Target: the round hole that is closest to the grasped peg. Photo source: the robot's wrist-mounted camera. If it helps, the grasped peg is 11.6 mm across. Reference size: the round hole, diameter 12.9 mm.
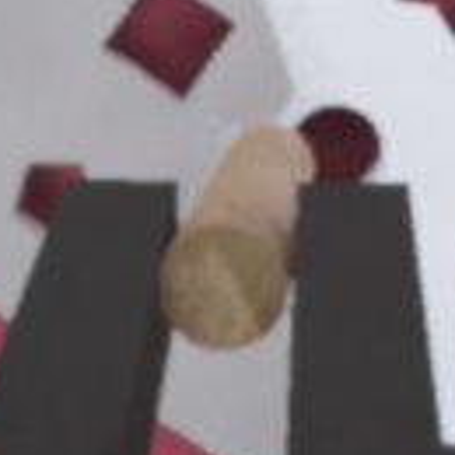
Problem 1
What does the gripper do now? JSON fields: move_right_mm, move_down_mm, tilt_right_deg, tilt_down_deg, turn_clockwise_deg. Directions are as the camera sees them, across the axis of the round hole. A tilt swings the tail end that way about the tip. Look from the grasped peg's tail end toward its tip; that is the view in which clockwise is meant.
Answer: {"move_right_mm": 8.9, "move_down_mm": 0.1, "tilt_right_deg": 2, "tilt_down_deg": 2, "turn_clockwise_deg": 0}

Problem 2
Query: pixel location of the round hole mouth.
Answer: (336, 150)

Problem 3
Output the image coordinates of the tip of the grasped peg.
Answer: (269, 166)

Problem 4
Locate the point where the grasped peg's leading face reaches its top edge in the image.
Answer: (269, 123)

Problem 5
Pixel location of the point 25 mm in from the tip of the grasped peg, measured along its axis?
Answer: (254, 206)

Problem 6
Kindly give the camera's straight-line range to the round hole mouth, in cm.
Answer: 19.0 cm

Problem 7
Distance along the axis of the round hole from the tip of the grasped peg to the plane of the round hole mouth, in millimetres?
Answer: Hard to tell from nearly end-on: probably 0 to 18 mm. A side view would help.

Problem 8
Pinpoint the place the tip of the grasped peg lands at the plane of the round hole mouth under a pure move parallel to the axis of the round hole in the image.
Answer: (272, 149)

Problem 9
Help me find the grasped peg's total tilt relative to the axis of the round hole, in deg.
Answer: 2
